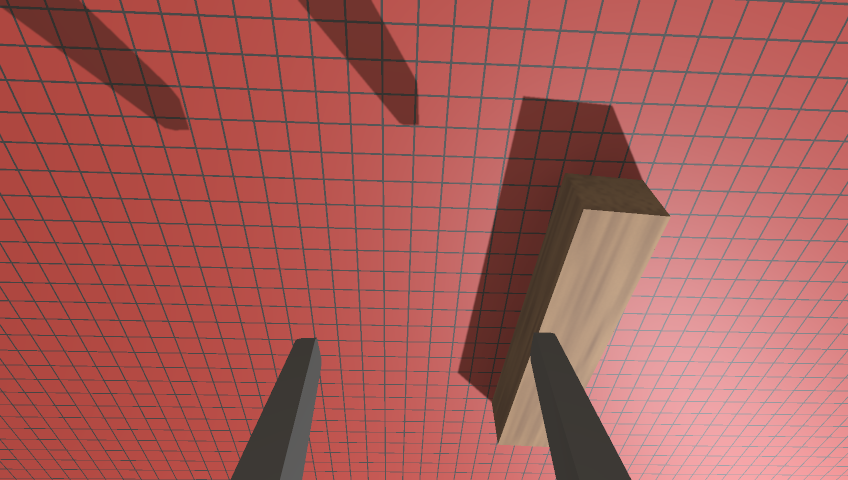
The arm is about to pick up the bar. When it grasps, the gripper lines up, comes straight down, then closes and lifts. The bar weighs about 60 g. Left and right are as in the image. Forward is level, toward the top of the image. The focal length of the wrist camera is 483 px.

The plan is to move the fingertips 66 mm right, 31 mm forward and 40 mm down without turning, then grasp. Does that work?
Yes.

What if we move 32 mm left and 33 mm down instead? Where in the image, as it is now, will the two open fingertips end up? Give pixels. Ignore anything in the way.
(248, 281) and (430, 276)

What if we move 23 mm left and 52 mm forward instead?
(205, 216) and (470, 210)
